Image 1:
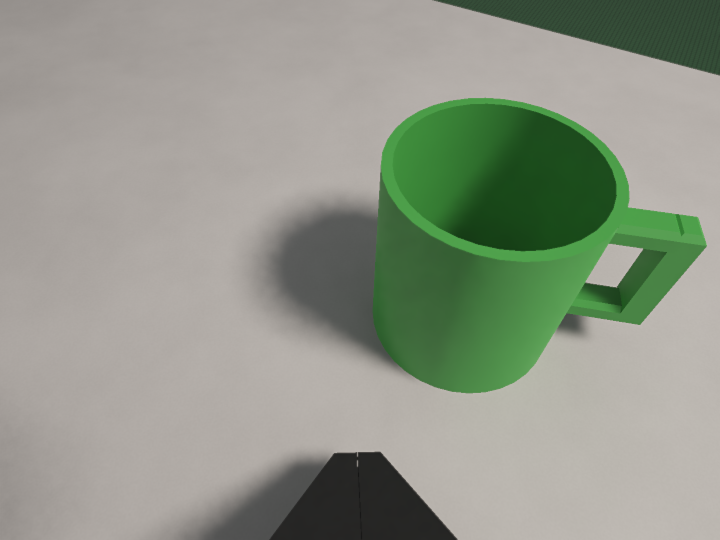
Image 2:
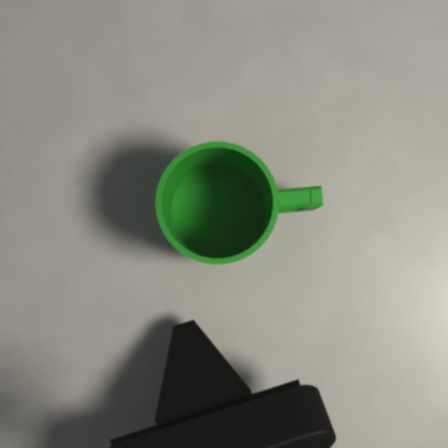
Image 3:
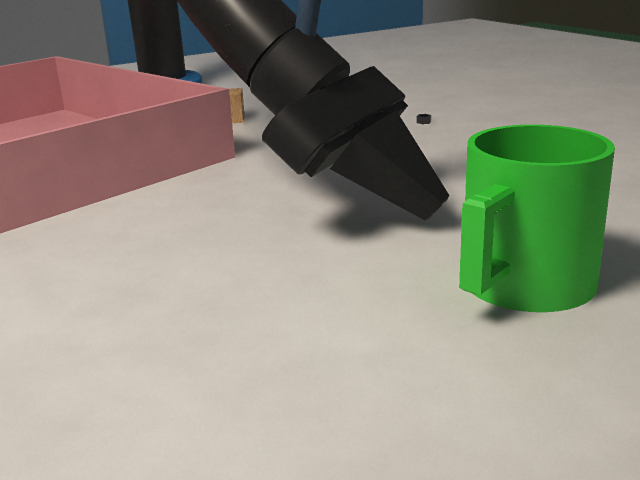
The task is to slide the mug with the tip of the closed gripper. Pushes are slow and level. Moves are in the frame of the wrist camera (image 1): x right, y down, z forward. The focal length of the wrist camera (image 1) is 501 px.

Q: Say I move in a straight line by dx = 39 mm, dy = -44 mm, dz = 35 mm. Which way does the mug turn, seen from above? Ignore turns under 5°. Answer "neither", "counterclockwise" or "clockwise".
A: neither

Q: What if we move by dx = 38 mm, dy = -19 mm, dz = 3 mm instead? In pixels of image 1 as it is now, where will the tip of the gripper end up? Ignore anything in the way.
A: [477, 409]
